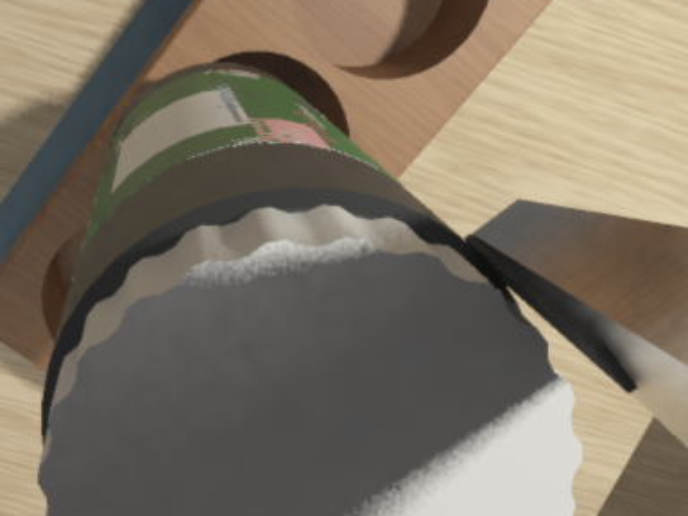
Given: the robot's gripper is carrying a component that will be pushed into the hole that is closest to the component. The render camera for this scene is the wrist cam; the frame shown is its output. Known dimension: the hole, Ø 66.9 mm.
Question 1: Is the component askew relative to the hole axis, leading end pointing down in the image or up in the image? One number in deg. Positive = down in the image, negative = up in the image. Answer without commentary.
-1
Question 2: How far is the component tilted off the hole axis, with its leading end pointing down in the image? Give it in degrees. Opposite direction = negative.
-1
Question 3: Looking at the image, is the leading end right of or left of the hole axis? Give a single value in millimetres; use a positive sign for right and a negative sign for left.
-15
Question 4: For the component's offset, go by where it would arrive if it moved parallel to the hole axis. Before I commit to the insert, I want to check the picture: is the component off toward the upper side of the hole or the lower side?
It's off toward the upper side in the picture.
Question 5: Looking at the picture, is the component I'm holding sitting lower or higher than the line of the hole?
higher
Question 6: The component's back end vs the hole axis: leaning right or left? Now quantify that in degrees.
1° right
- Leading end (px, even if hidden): (216, 173)
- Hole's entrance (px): (253, 149)
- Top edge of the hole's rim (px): (256, 50)
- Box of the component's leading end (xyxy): [113, 68, 318, 269]
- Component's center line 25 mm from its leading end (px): (223, 195)
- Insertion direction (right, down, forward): [0.00, -0.31, 0.95]
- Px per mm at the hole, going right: 2.9
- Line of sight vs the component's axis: 14°
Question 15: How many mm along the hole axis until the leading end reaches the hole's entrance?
Unclear when looking along the axis: probably 26 to 55 mm. A side view would help.
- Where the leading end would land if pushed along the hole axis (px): (209, 146)
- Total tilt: 1°
